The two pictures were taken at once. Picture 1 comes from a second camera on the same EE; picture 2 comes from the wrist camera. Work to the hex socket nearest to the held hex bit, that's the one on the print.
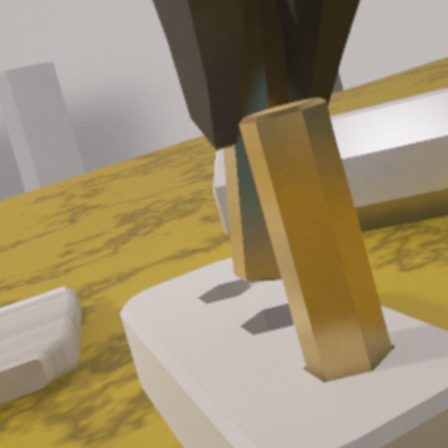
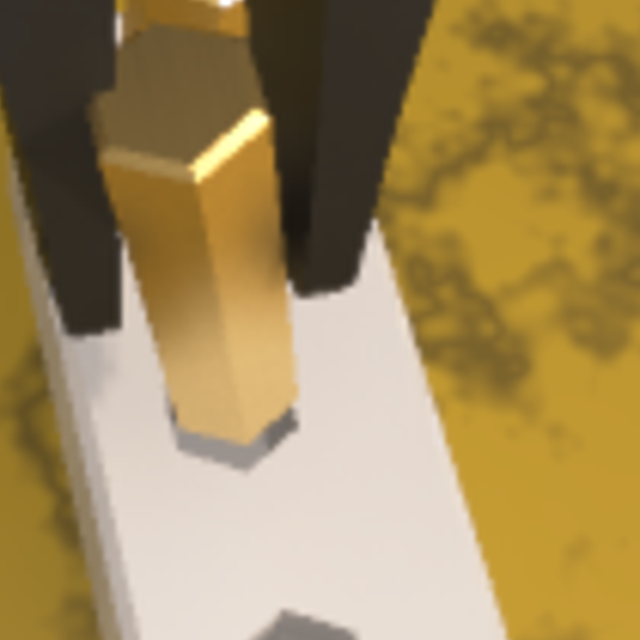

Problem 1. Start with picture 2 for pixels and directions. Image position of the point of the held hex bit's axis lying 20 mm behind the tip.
(202, 241)
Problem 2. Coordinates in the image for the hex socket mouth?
(230, 405)
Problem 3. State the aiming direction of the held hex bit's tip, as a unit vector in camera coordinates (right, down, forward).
[0.01, 0.44, 0.90]
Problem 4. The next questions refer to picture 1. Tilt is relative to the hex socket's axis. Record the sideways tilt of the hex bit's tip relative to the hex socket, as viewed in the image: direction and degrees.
Left, 11°
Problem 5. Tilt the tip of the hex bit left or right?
Right
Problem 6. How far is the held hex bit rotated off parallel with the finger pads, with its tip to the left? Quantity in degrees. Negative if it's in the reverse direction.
11
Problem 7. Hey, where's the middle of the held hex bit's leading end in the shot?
(268, 275)
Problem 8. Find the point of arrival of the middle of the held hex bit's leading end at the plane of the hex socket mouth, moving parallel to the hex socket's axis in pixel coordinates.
(279, 314)
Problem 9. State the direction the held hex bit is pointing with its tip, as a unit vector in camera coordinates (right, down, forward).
[0.09, 1.00, -0.03]
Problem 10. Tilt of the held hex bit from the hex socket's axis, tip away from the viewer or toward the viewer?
toward
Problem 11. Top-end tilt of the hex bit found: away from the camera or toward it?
The top end is tilted 3° away from the camera.
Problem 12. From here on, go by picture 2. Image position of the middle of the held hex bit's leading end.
(231, 384)
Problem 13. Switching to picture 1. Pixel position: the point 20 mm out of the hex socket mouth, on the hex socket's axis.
(231, 153)
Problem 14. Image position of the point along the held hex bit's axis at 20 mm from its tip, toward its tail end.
(254, 105)
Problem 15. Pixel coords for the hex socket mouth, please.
(276, 317)
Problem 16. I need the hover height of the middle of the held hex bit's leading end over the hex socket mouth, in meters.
0.0049
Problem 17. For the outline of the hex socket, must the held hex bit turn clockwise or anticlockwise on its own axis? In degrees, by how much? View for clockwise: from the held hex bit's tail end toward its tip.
0 degrees
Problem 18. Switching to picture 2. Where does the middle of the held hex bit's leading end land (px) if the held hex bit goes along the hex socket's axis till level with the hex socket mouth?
(222, 414)
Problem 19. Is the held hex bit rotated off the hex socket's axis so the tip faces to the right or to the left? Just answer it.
right
